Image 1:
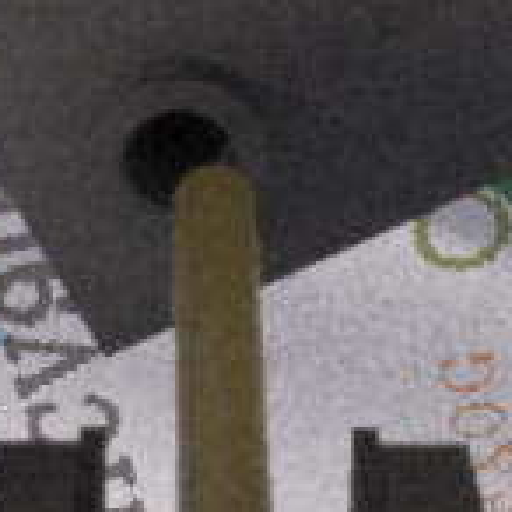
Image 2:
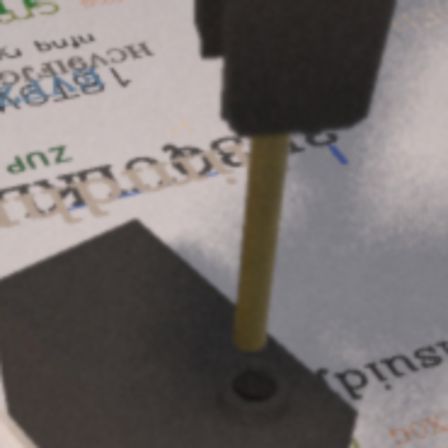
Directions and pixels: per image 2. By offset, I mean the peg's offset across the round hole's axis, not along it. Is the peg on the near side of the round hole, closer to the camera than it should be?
No

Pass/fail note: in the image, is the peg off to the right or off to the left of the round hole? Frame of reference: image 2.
Off to the left
